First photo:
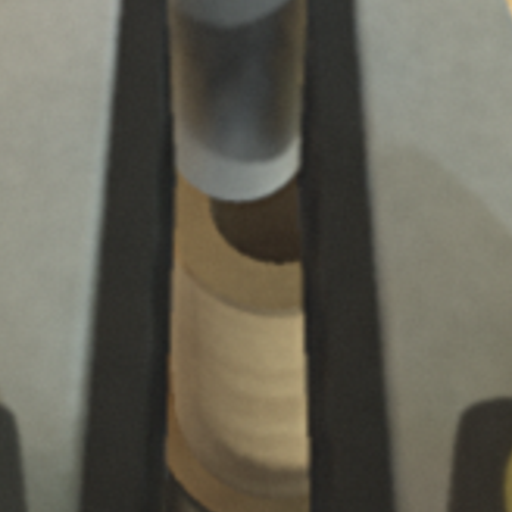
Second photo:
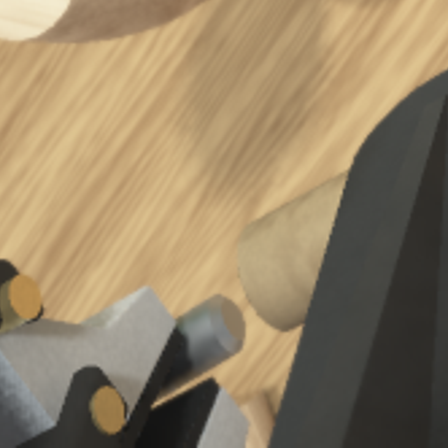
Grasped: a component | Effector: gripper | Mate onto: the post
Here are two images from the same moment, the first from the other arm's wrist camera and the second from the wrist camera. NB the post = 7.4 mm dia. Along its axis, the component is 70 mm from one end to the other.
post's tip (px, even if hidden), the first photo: (237, 140)
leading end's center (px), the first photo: (277, 196)
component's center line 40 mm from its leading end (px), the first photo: (271, 490)
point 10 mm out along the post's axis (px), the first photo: (237, 217)
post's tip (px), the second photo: (233, 319)
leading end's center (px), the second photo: (270, 275)
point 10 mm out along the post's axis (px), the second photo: (299, 279)
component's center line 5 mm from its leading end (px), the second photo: (302, 259)
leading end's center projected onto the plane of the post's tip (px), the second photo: (223, 304)
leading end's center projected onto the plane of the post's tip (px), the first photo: (280, 139)
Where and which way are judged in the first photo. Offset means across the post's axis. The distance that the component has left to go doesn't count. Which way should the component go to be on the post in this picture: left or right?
left
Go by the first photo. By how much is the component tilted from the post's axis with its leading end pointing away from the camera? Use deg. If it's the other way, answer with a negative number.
7
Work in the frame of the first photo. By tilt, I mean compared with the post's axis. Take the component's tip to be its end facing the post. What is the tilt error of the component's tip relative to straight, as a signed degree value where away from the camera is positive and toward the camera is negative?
+7°
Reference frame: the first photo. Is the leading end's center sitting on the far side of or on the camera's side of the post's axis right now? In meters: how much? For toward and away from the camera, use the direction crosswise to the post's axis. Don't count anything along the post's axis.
far side, 0.0001 m
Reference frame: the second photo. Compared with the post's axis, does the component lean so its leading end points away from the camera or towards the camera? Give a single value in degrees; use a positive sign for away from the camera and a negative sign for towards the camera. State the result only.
7
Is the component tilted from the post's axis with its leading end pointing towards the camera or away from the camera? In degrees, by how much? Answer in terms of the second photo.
away, 7°
